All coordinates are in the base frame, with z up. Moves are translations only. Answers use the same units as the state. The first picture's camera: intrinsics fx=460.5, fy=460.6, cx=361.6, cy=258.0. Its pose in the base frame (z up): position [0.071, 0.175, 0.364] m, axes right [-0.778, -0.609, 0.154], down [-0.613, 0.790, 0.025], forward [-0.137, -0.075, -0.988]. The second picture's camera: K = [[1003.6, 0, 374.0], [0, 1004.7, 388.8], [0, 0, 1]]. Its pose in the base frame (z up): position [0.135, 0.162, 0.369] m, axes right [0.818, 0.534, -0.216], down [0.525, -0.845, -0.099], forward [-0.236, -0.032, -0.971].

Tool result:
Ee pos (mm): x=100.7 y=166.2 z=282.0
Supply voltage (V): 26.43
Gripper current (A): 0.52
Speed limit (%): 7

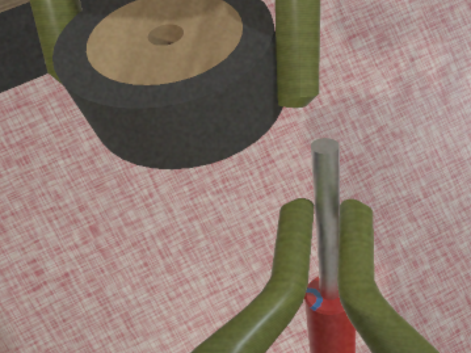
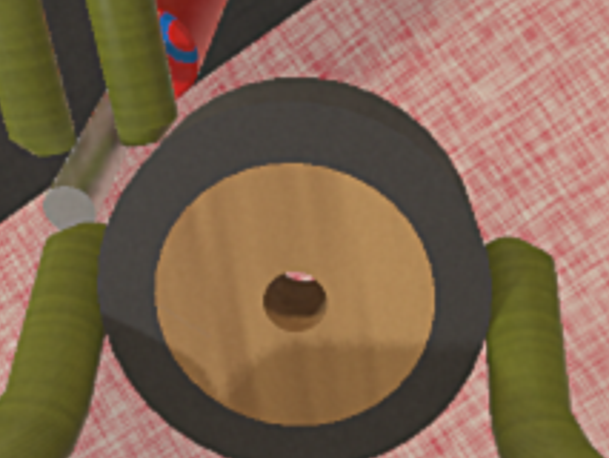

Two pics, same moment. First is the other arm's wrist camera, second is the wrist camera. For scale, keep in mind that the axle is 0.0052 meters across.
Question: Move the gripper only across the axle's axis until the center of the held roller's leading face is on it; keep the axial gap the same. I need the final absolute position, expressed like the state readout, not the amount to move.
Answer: x=80.9 y=154.8 z=287.9
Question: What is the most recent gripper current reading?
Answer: 0.52 A
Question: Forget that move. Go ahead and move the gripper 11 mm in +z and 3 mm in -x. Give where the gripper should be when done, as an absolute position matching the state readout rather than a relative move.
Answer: x=97.7 y=166.2 z=293.0
